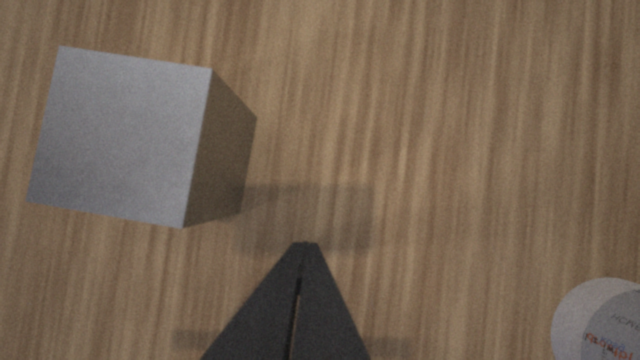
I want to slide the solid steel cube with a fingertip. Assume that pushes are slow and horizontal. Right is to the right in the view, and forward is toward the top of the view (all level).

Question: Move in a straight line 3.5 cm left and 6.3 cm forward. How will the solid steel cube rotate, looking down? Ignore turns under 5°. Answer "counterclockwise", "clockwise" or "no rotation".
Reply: counterclockwise

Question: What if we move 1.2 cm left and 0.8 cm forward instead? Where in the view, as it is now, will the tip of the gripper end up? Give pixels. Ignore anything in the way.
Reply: (283, 233)

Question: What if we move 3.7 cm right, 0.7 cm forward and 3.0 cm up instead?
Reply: (394, 248)
